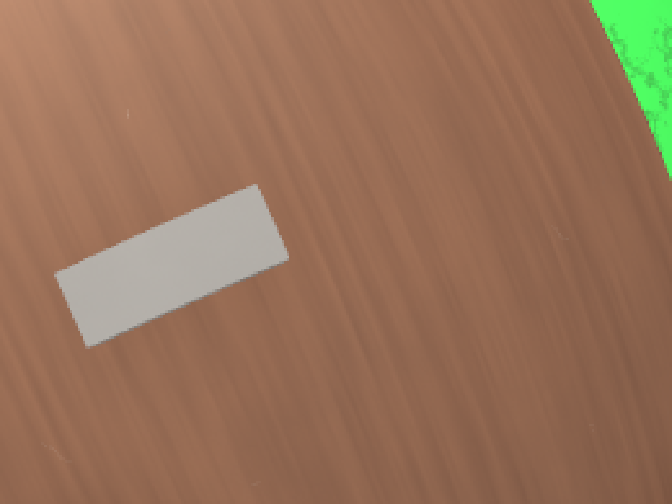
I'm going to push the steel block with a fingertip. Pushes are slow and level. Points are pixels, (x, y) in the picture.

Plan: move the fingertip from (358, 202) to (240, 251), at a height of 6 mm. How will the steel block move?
It slides along with almost no turn.
